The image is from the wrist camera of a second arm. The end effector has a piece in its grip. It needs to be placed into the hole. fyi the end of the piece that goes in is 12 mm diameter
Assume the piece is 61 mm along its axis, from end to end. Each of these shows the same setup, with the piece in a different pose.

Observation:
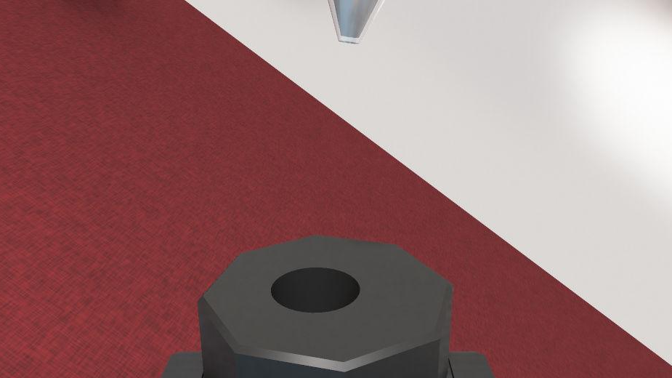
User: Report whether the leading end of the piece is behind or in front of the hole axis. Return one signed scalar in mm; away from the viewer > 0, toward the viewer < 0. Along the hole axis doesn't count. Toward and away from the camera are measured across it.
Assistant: 1.2
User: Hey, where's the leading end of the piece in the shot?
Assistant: [349, 42]
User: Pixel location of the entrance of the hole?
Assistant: [315, 288]
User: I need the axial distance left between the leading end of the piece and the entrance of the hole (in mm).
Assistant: 38.7

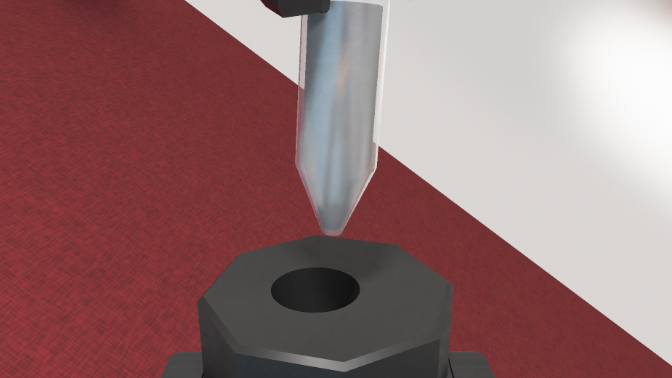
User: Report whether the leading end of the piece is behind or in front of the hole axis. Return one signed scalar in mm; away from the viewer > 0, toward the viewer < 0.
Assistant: -1.0
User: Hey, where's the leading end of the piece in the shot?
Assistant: [331, 231]
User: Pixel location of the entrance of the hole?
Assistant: [315, 288]
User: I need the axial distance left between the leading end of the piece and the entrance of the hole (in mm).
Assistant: 10.5

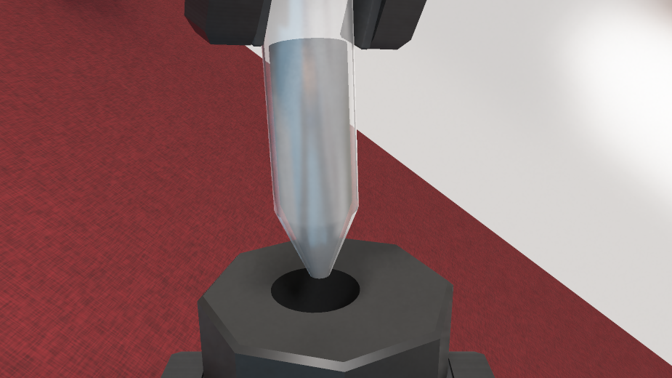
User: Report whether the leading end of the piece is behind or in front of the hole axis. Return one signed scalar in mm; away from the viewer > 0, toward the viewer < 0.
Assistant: -6.2
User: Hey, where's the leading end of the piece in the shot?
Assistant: [319, 273]
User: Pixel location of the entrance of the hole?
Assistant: [315, 288]
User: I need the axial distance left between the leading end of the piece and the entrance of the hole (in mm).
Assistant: 6.2

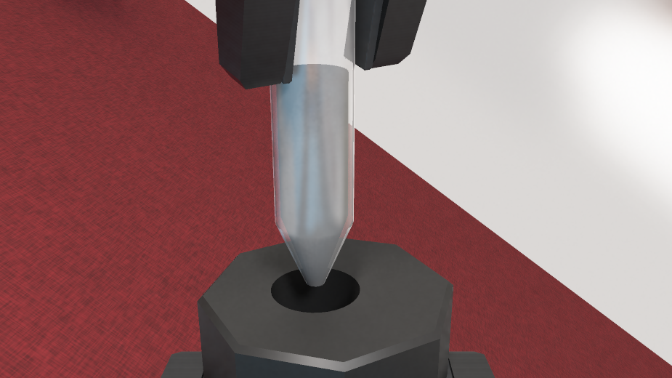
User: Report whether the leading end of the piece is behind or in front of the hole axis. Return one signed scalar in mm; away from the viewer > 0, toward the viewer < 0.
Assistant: 0.0
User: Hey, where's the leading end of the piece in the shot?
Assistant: [315, 281]
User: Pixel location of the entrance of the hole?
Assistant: [315, 288]
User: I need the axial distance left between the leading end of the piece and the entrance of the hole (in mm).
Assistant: 1.3
